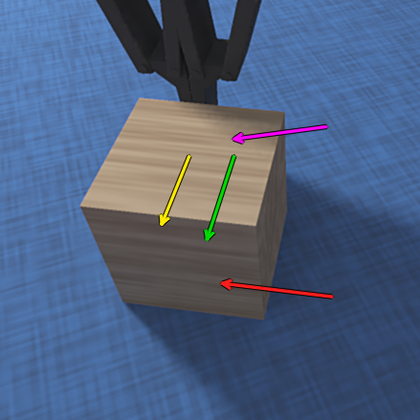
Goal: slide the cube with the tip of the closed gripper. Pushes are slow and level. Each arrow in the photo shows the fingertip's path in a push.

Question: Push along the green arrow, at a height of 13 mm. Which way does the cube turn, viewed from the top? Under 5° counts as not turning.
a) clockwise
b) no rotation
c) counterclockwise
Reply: b
